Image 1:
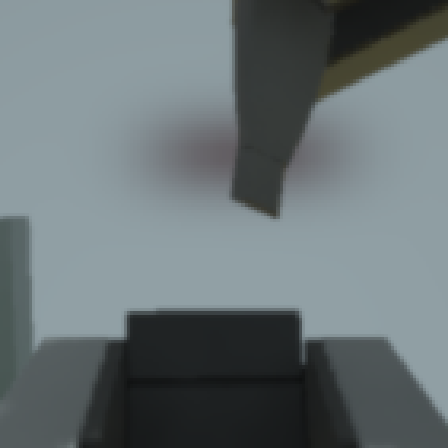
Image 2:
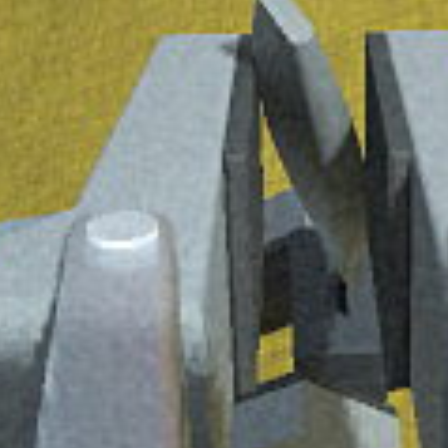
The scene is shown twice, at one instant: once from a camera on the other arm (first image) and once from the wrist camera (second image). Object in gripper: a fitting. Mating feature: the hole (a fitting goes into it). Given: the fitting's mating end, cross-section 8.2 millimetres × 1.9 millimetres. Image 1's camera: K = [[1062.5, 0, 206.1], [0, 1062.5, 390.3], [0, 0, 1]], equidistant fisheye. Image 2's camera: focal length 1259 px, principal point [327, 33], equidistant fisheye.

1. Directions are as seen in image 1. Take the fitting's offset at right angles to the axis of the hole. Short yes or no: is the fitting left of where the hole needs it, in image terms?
No
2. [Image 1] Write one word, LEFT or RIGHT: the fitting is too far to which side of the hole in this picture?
RIGHT
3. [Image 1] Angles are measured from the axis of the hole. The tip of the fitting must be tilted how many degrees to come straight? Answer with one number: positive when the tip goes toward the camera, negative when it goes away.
+4°
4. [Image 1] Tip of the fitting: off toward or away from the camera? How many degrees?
Away, 4°
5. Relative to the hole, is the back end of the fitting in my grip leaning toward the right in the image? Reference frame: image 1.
Yes
